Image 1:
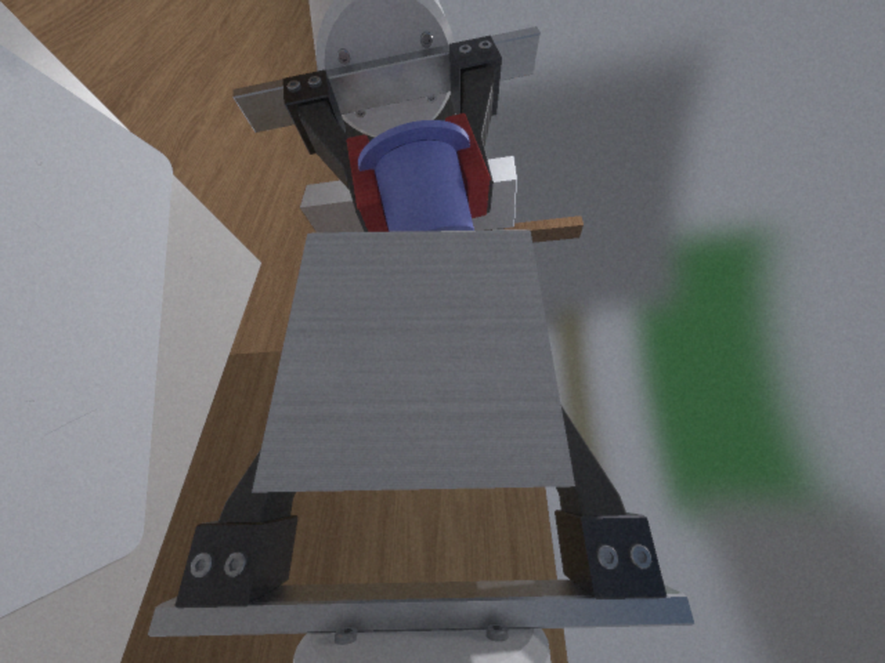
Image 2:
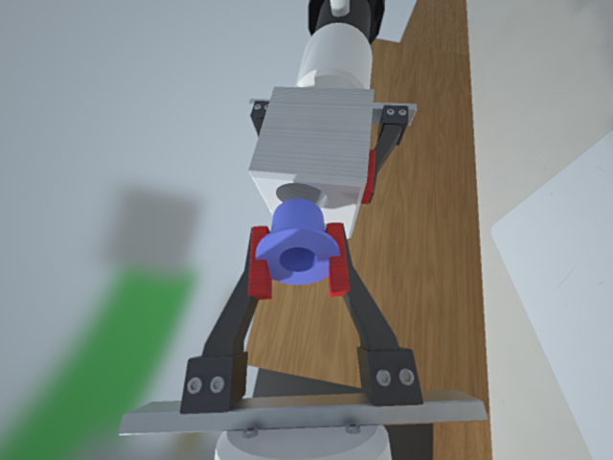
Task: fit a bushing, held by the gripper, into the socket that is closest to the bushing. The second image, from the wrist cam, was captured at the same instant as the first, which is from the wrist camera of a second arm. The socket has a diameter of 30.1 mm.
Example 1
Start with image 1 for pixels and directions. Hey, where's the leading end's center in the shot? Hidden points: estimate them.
(433, 241)

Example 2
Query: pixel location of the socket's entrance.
(434, 267)

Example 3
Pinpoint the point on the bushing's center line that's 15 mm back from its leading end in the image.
(423, 198)

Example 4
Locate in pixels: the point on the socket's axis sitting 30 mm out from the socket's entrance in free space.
(433, 200)

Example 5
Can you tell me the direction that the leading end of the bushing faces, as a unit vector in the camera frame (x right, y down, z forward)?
[0.23, 0.97, 0.03]

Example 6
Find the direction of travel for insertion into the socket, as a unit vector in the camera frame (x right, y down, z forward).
[0.02, 0.90, -0.43]

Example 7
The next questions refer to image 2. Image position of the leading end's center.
(298, 220)

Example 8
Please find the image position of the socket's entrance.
(301, 198)

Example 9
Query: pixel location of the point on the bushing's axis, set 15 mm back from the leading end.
(298, 238)

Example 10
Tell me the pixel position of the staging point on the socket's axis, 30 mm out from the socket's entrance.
(291, 248)

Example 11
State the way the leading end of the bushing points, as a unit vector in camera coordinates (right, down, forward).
[-0.02, -0.67, 0.75]

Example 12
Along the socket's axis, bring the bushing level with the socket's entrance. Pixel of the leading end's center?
(302, 199)

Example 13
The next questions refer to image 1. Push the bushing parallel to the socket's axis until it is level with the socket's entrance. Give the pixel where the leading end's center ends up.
(434, 271)

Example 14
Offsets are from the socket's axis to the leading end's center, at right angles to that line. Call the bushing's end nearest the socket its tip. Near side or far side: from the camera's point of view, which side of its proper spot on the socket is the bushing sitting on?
Far side

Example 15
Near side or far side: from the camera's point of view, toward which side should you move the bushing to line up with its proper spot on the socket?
Near side

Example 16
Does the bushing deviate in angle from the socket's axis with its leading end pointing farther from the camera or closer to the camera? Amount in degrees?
27° farther

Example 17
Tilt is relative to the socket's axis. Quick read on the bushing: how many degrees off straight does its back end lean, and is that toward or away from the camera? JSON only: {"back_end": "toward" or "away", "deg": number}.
{"back_end": "toward", "deg": 27}

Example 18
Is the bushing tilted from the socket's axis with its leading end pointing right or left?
right

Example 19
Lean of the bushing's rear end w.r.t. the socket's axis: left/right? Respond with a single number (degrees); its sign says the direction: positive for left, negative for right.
13

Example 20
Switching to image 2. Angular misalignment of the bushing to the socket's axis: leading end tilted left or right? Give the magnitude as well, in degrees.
7° left

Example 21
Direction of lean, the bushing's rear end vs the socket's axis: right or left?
right
